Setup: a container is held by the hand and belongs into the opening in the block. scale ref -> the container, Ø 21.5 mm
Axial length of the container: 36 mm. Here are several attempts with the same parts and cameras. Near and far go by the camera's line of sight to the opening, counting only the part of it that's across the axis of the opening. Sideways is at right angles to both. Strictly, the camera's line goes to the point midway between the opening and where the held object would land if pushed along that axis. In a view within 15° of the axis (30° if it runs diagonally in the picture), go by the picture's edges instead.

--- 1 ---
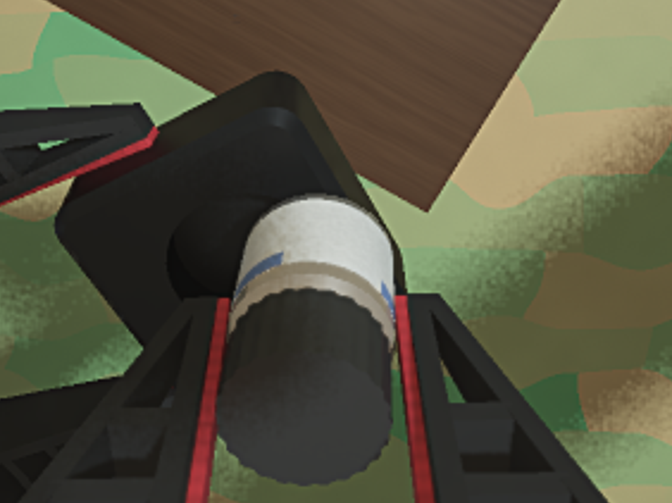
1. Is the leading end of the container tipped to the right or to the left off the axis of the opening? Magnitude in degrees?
right, 3 deg

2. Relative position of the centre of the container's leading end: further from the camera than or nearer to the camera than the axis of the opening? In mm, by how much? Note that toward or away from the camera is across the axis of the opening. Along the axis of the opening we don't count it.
nearer, 8 mm
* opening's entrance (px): [249, 265]
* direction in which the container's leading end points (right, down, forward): [0.06, -0.47, 0.88]

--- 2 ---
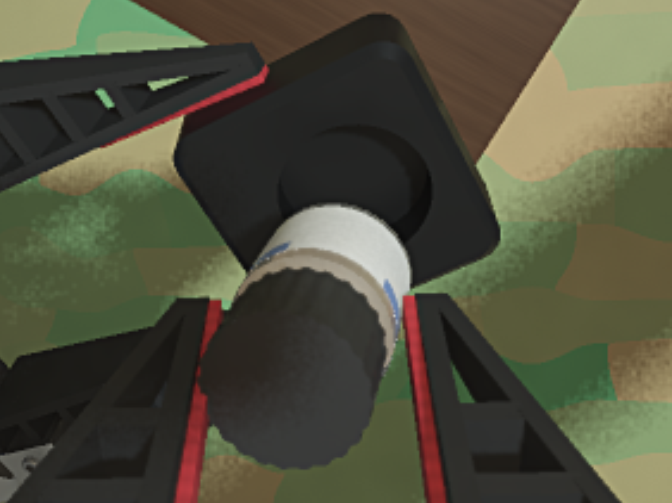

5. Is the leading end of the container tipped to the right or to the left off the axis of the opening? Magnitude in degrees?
right, 11 deg

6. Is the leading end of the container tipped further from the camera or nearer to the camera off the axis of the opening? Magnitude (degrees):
further, 11 deg
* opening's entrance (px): [354, 194]
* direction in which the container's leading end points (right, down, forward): [0.21, -0.31, 0.93]

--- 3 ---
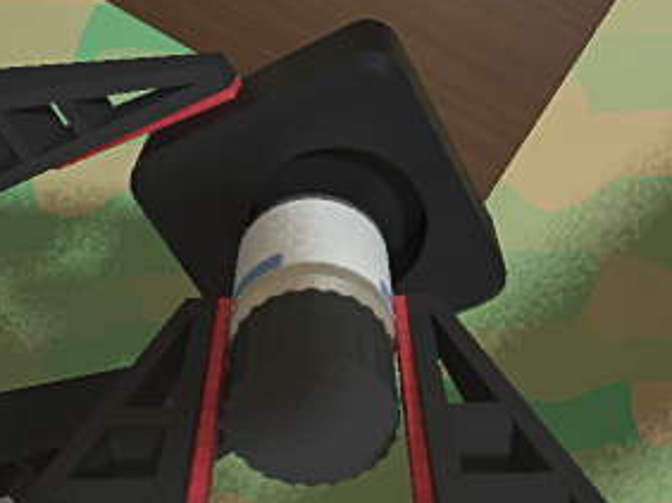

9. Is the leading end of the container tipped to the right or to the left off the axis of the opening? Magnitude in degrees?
left, 2 deg

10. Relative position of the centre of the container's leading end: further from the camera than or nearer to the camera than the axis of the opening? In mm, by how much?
further, 4 mm

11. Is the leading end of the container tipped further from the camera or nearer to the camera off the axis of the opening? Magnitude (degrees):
nearer, 1 deg
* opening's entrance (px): [337, 227]
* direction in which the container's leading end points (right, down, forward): [0.01, -0.48, 0.88]

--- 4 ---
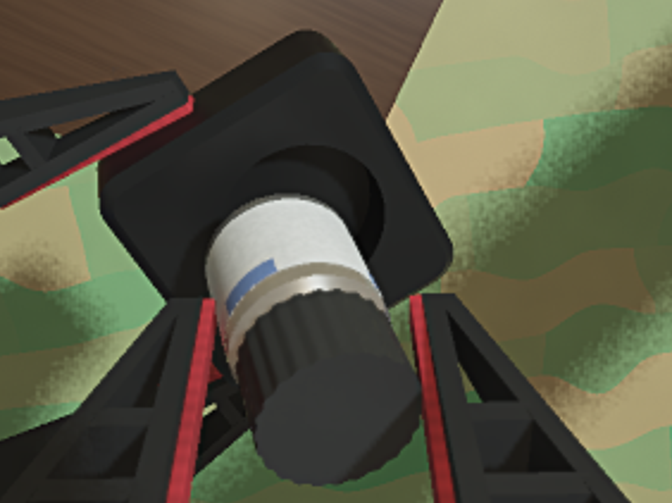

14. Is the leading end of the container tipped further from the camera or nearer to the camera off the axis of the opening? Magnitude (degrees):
nearer, 7 deg
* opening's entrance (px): [304, 224]
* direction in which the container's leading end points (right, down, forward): [-0.24, -0.49, 0.84]

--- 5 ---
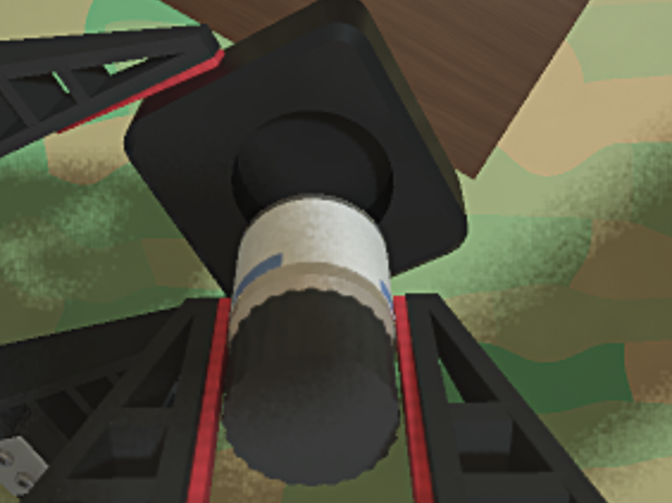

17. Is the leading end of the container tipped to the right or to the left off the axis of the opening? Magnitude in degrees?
left, 2 deg

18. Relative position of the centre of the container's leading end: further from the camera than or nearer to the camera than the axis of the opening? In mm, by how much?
further, 2 mm

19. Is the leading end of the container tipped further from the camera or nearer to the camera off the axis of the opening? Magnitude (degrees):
further, 1 deg
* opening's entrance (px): [312, 184]
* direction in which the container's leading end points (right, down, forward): [0.01, -0.48, 0.88]

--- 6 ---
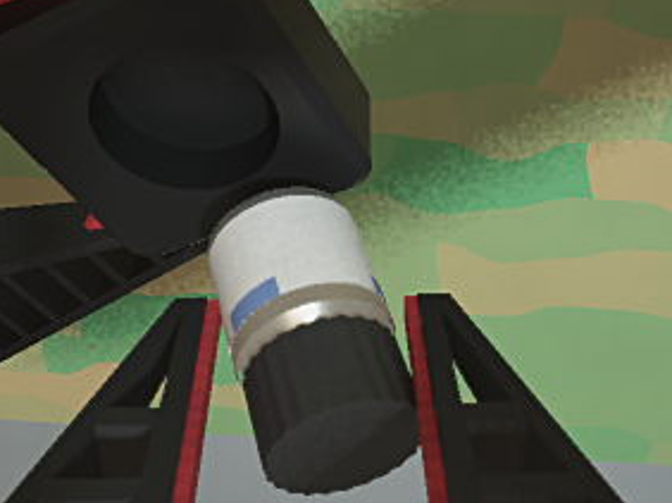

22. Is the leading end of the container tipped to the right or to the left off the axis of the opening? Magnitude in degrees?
left, 16 deg

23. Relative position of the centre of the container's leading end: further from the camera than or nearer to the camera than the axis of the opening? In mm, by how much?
further, 14 mm

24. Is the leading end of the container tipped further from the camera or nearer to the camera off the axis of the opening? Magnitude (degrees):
further, 4 deg
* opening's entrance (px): [184, 123]
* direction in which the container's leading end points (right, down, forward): [-0.25, -0.68, 0.69]

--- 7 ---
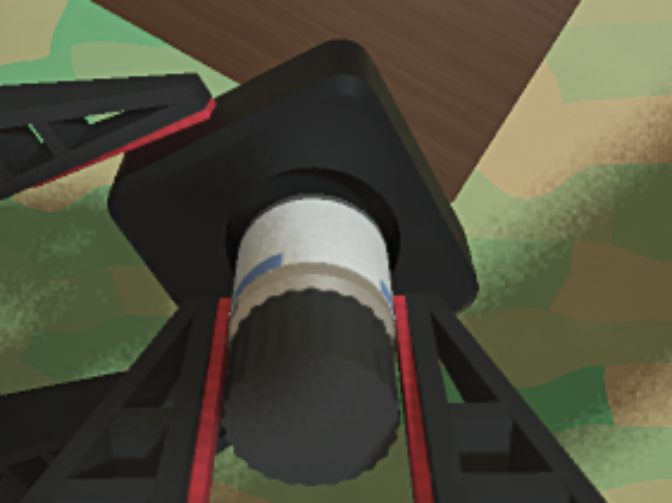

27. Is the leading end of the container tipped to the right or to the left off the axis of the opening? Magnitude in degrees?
0 deg

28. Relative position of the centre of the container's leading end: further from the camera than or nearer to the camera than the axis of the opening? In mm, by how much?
0 mm

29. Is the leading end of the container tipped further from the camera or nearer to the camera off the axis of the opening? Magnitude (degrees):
0 deg
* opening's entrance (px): [312, 244]
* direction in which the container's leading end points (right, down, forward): [0.01, -0.48, 0.88]

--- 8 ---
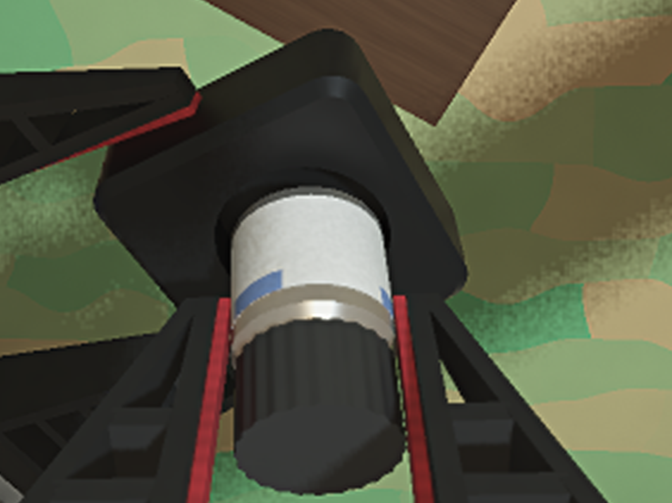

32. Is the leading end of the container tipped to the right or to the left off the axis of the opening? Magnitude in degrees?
left, 2 deg

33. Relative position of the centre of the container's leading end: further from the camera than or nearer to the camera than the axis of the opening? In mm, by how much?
nearer, 3 mm

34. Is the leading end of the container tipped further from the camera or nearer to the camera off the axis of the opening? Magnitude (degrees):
nearer, 8 deg
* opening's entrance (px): [302, 239]
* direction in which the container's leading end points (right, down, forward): [-0.05, -0.69, 0.73]
